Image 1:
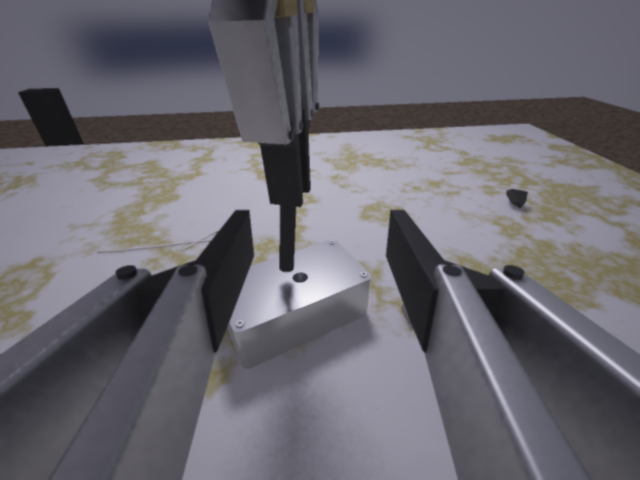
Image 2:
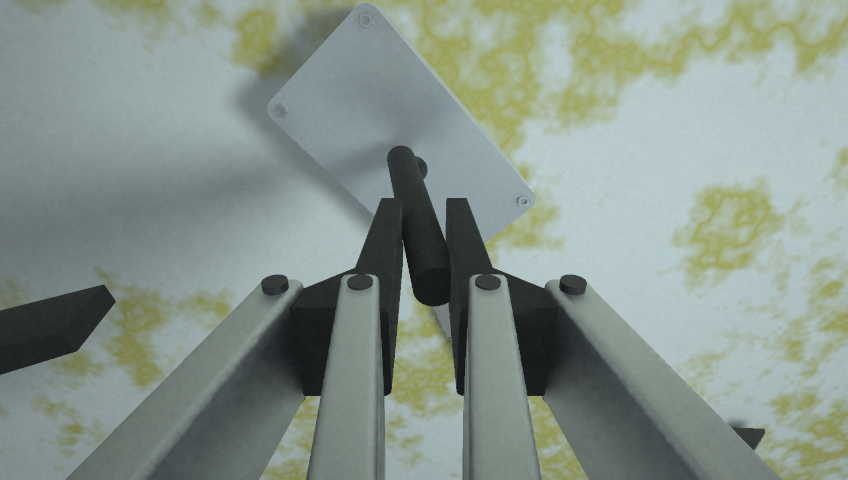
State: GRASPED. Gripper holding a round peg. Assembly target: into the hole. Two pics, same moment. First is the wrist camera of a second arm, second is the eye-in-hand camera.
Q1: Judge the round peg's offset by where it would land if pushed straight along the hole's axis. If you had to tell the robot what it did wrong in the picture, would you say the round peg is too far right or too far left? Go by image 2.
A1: I'd say it's too far left.
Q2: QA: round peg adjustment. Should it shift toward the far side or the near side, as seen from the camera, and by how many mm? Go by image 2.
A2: Far side, 8.2 mm
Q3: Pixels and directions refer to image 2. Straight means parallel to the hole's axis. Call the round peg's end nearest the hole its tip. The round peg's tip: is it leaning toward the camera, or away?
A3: toward
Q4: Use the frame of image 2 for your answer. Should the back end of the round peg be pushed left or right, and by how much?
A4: Left, 7°
